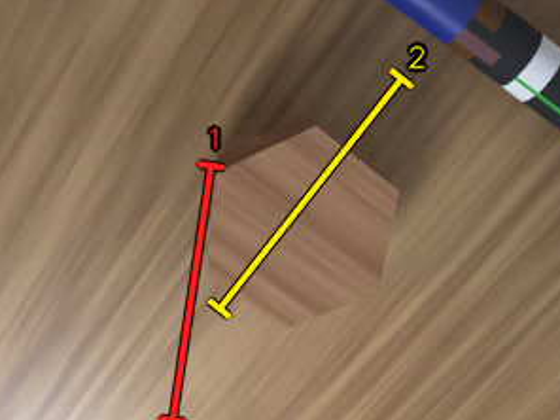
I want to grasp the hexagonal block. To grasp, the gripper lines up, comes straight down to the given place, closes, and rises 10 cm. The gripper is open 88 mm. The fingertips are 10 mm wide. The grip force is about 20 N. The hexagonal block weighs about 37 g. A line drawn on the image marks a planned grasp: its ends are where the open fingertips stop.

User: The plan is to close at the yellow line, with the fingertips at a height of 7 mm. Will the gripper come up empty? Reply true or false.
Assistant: false
